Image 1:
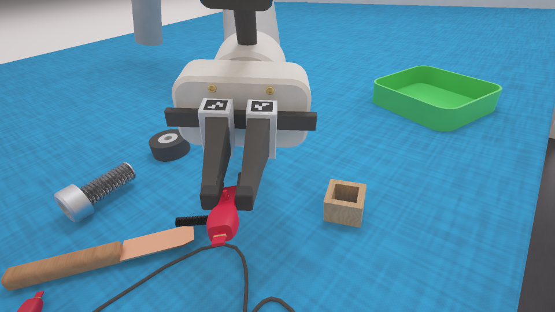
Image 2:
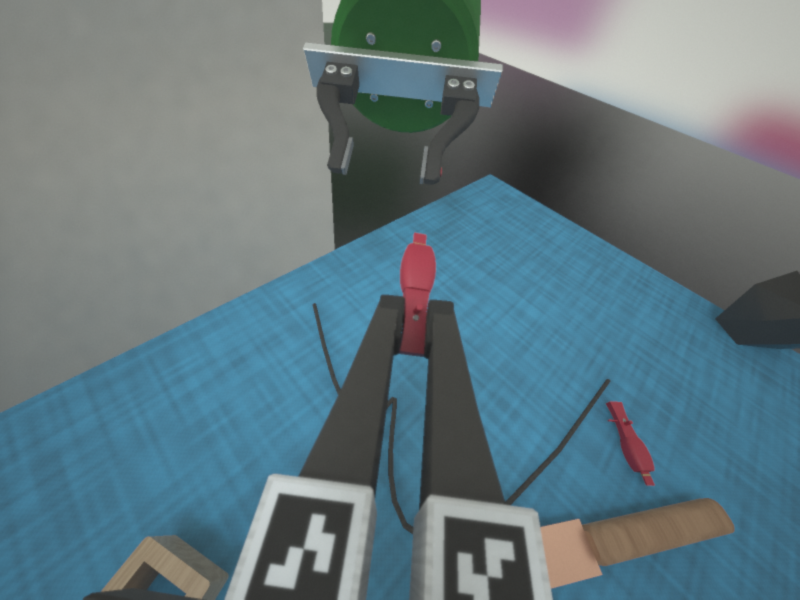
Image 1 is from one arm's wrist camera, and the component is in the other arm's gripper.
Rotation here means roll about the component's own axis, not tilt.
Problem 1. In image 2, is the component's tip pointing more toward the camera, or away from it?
Away
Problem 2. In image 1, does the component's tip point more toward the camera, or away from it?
Toward
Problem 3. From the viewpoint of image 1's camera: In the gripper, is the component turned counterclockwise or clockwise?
Counterclockwise
